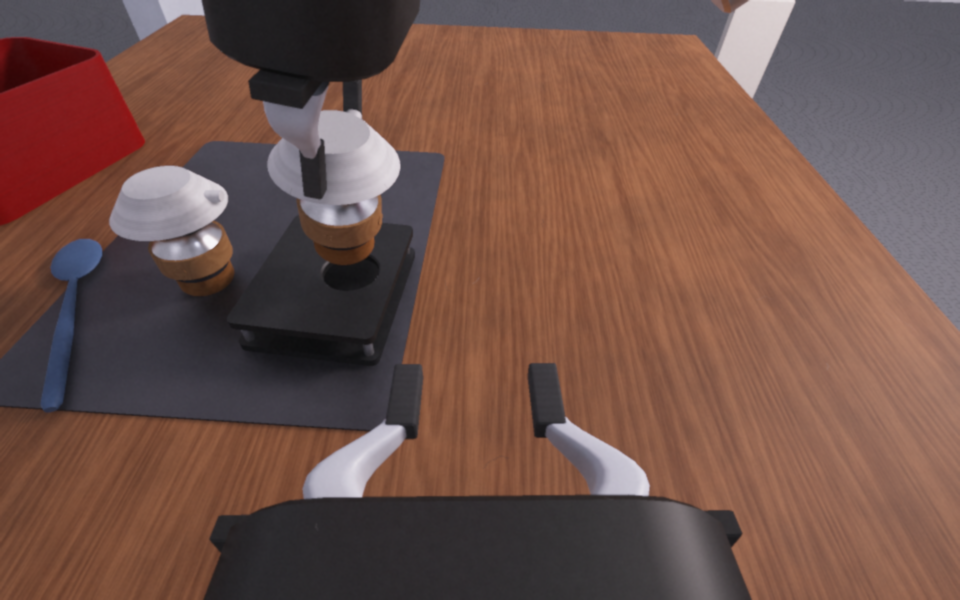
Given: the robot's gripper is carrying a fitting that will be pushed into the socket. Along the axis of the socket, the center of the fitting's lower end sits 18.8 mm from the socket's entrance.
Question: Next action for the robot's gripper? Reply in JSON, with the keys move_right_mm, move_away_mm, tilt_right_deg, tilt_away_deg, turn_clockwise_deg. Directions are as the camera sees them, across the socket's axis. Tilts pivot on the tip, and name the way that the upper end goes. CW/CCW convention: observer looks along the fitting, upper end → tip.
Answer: {"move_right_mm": 0.1, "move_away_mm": -0.1, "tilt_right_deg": -4, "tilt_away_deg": 8, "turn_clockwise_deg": 0}
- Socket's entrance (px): (350, 270)
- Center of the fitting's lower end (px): (344, 244)
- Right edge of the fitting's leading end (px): (372, 240)
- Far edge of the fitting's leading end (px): (340, 225)
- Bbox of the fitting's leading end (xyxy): [316, 225, 372, 264]
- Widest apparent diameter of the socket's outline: 57 px
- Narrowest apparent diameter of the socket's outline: 36 px
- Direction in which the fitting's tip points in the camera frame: [-0.14, 0.60, 0.79]
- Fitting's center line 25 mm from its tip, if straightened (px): (336, 205)
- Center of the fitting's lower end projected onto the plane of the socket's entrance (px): (350, 270)
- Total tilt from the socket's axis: 9°
